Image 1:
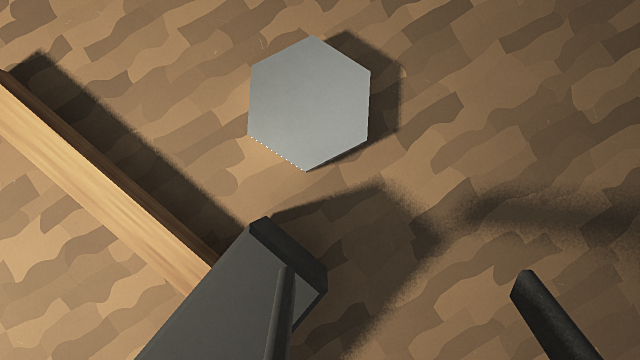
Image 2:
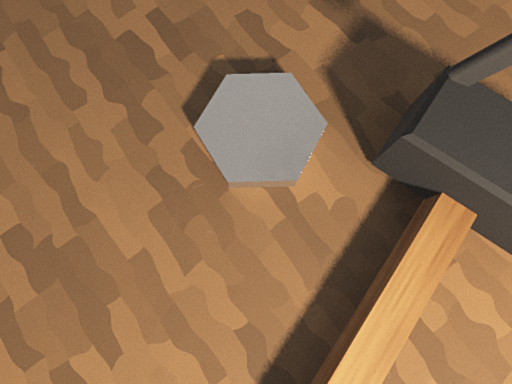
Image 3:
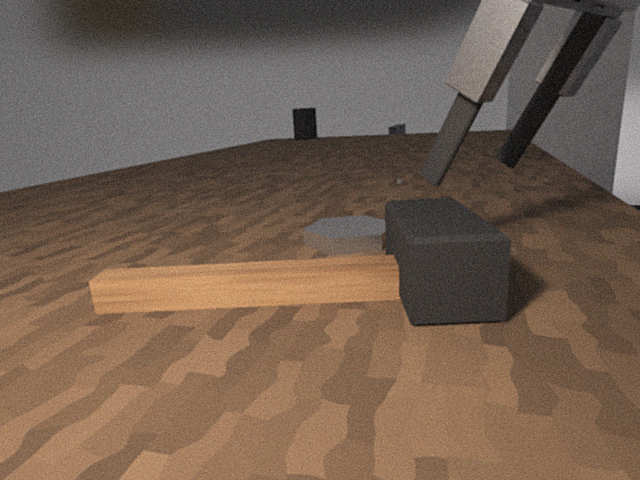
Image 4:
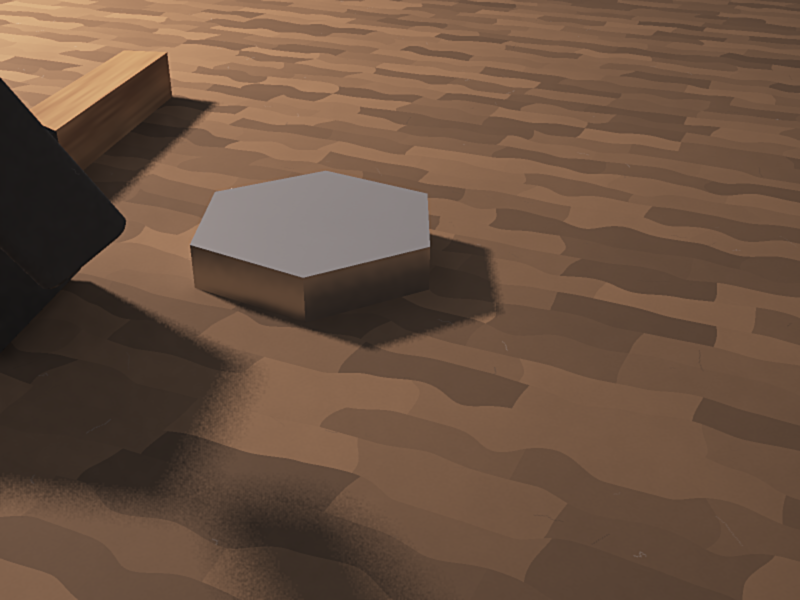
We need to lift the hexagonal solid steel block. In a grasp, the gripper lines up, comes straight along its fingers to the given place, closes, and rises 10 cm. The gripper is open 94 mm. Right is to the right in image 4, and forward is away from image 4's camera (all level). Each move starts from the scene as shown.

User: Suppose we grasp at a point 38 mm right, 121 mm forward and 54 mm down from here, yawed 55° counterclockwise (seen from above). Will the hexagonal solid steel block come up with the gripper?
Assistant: No.

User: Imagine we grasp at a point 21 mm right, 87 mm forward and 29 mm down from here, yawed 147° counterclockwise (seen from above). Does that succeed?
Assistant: No.

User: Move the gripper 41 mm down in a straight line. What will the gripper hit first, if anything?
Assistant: The mallet

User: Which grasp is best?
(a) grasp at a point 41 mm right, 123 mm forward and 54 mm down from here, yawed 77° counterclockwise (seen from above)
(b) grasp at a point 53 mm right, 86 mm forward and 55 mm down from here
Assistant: (b)

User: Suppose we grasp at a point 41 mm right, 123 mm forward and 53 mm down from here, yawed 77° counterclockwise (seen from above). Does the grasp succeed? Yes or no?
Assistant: No

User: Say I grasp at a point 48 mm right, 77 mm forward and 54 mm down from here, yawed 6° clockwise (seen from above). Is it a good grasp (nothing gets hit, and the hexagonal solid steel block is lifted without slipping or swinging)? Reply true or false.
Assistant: true

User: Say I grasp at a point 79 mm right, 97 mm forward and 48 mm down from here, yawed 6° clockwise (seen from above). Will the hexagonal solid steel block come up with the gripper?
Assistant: No.

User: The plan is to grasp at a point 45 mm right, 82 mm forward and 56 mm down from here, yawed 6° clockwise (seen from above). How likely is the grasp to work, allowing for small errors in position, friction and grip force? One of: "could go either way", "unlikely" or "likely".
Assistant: likely

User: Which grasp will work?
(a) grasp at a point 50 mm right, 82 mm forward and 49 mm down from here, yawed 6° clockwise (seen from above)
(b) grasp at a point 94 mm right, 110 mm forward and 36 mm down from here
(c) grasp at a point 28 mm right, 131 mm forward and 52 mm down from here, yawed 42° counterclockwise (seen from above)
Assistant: (a)

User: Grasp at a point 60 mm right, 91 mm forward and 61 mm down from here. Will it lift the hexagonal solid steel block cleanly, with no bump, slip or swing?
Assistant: No

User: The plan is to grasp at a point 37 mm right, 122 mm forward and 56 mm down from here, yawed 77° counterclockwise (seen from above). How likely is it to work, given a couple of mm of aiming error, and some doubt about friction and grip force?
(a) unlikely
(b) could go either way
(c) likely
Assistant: a
